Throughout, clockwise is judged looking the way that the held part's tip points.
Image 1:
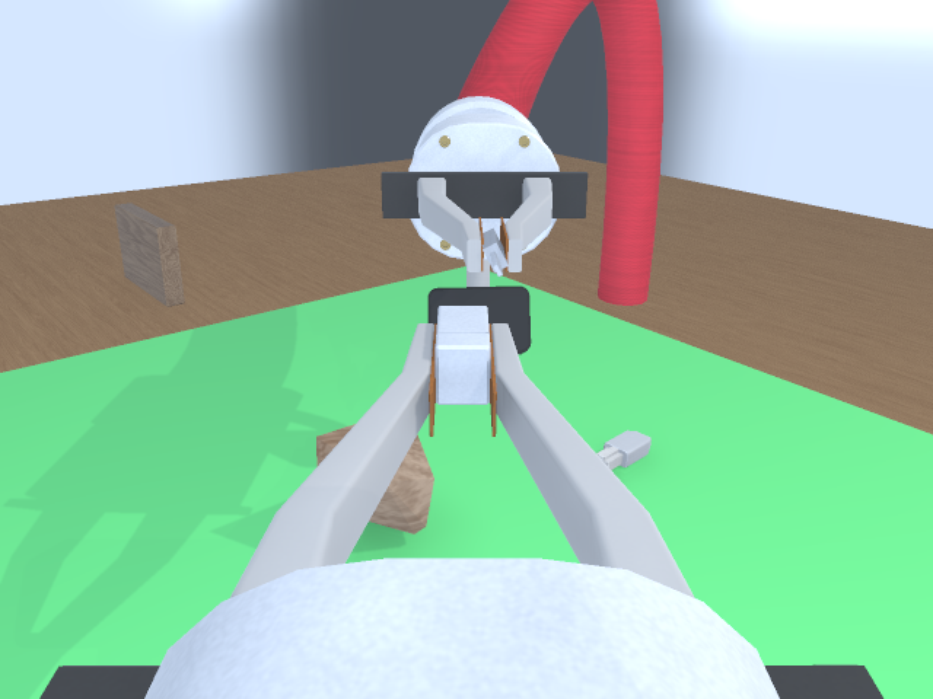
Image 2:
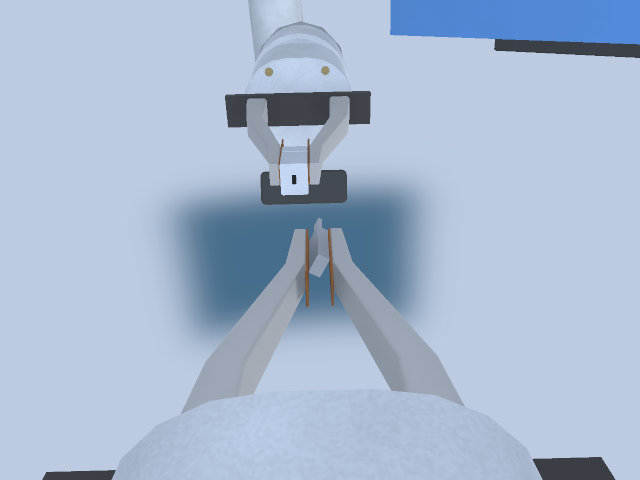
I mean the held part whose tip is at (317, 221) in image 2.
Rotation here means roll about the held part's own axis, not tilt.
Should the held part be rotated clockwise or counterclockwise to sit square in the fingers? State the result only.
counterclockwise

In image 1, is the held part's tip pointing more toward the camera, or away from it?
toward
